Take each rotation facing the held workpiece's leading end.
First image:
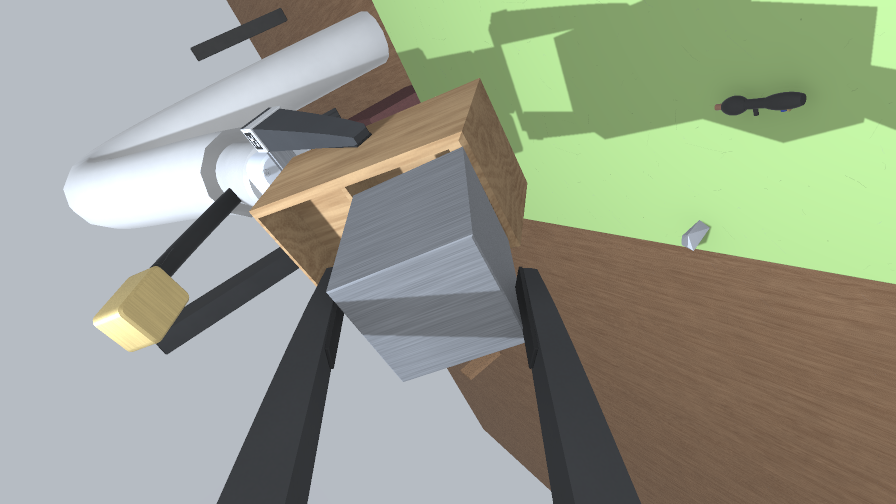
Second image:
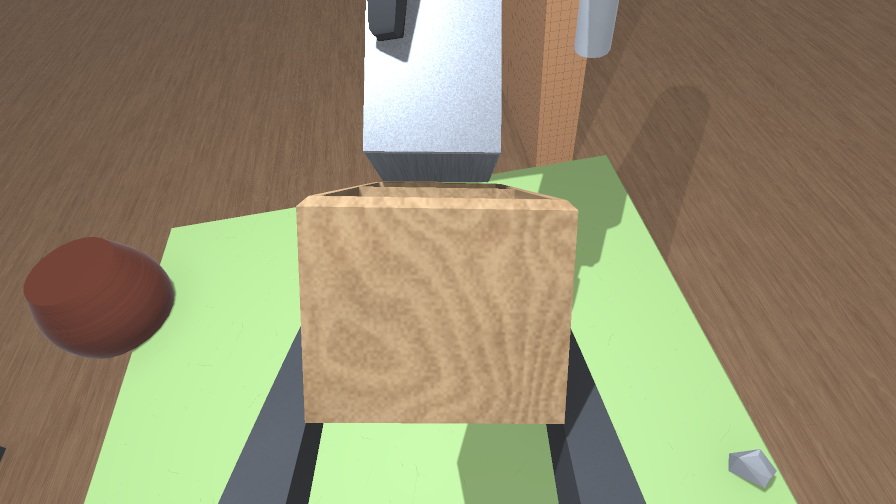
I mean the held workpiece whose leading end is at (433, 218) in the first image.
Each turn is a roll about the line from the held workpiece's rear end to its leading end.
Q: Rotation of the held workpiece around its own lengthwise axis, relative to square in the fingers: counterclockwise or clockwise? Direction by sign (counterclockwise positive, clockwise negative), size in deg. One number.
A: -27
